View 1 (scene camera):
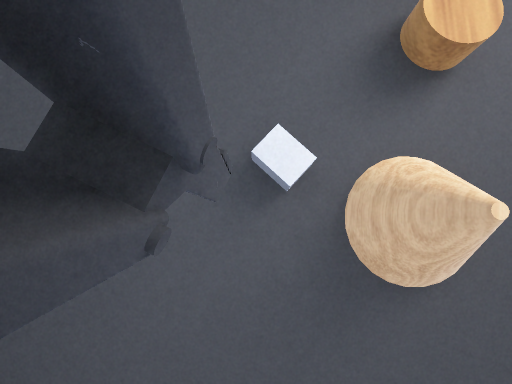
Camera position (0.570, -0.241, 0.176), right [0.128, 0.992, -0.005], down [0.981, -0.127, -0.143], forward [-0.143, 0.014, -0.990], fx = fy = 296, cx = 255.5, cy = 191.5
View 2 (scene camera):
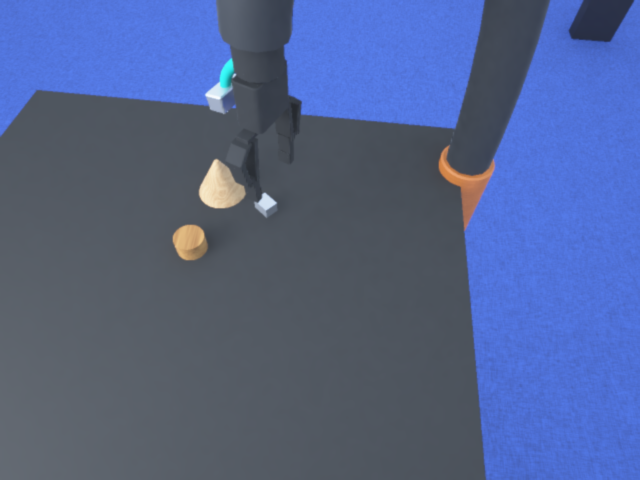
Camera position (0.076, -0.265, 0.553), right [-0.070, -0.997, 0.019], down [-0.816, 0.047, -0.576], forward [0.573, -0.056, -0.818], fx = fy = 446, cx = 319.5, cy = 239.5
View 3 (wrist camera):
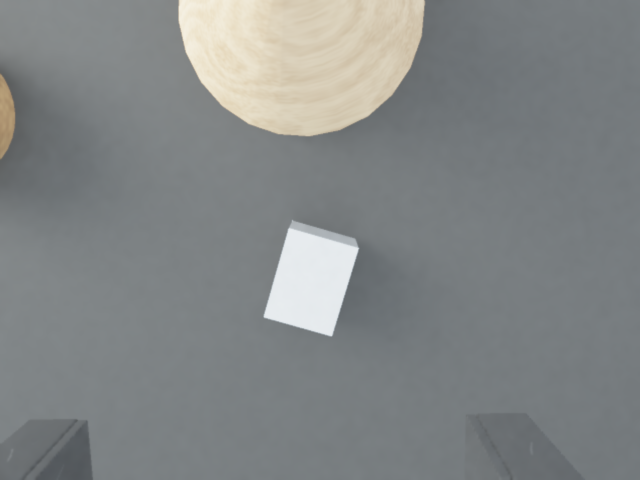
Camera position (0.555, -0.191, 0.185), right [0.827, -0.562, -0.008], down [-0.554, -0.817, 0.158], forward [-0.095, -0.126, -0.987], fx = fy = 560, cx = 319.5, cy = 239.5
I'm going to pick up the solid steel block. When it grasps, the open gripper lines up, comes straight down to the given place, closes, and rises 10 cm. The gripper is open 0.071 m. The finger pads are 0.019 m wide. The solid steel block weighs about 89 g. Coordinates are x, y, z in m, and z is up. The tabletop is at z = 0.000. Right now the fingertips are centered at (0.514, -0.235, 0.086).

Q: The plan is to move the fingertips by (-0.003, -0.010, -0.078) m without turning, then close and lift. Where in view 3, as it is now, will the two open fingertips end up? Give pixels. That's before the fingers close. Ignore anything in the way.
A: (199, 363) and (413, 360)

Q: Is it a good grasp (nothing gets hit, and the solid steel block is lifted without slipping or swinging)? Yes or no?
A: No
